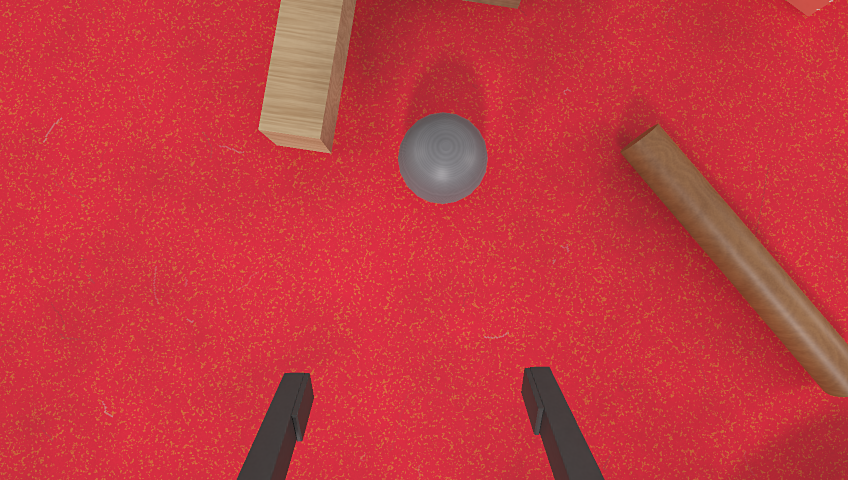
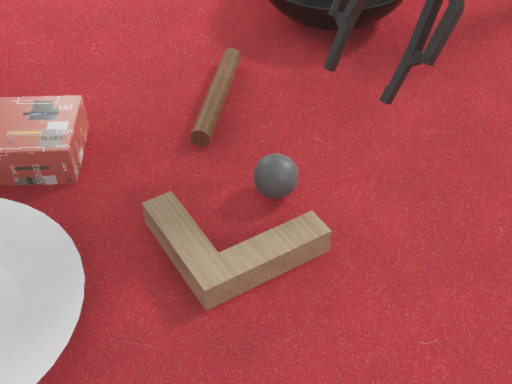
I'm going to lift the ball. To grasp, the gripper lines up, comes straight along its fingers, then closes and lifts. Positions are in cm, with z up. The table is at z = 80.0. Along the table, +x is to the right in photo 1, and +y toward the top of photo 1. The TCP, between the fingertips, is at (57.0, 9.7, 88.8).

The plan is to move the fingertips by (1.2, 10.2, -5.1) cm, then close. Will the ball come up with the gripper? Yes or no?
No
